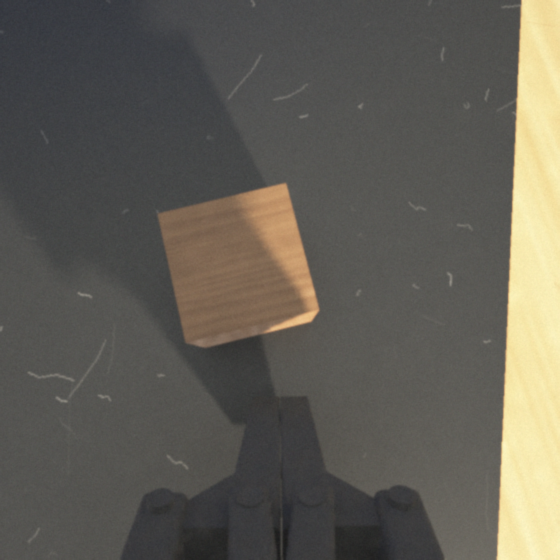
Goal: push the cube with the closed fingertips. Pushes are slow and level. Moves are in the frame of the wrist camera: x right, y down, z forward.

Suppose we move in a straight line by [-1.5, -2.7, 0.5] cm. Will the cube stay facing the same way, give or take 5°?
No.

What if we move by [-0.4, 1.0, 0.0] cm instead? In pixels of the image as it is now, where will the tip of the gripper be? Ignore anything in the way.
[263, 477]

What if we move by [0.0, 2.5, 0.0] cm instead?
[280, 537]

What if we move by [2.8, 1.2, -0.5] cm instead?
[397, 494]

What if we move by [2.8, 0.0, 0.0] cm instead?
[394, 436]

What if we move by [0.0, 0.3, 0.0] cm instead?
[280, 447]
